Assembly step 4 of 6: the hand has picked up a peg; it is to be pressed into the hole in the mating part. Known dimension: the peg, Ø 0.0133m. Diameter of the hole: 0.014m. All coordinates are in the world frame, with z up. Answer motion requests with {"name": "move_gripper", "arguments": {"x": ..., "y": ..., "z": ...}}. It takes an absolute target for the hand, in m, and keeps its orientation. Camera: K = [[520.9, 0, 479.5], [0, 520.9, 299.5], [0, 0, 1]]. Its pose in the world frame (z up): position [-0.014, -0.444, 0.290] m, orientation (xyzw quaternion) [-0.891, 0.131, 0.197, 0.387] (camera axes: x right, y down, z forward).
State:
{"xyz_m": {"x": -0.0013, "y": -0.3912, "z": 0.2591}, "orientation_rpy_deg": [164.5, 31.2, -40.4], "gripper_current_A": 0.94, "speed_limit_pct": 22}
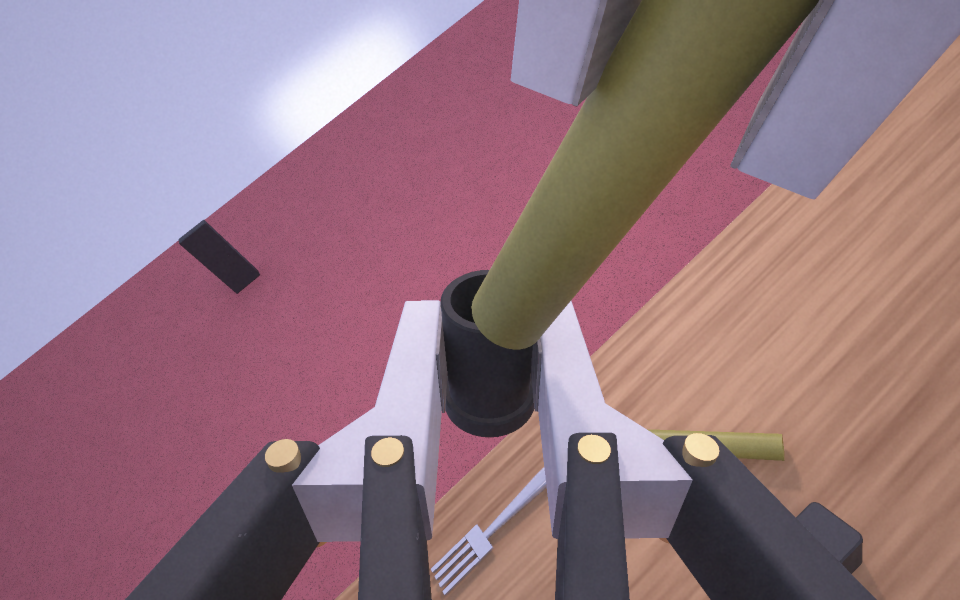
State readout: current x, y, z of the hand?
{"x": -0.0013, "y": -0.3912, "z": 0.2591}
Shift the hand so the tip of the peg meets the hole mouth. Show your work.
Now at {"x": -0.0013, "y": -0.3912, "z": 0.2591}
Move by {"x": -0.0038, "y": 0.0081, "z": -0.0014}
x: -0.0013 - 0.0038 = -0.0051
y: -0.3912 + 0.0081 = -0.3831
z: 0.2591 - 0.0014 = 0.2577
Answer: {"name": "move_gripper", "arguments": {"x": -0.0051, "y": -0.3831, "z": 0.2577}}
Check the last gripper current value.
0.94 A
